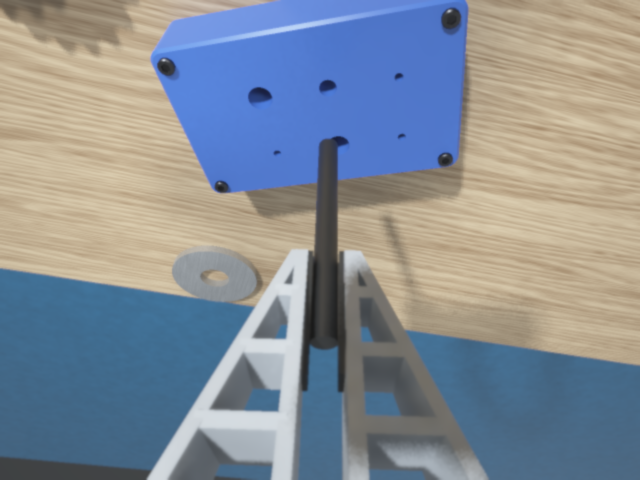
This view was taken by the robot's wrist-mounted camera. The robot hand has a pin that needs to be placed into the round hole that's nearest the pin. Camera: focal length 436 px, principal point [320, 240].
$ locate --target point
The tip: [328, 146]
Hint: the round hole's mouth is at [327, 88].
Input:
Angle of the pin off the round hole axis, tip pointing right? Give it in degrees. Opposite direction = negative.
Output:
0

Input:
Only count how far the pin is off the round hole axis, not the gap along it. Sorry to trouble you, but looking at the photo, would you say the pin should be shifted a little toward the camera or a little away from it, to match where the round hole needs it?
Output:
toward
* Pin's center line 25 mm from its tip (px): [327, 201]
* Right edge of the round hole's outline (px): [336, 88]
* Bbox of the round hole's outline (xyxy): [318, 79, 336, 96]
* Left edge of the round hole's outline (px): [318, 87]
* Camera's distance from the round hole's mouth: 16.2 cm
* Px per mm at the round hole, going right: 2.8
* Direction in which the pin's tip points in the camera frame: [0.03, -0.75, 0.66]
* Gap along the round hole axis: 29 mm
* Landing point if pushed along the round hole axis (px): [329, 98]
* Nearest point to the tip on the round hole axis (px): [326, 135]
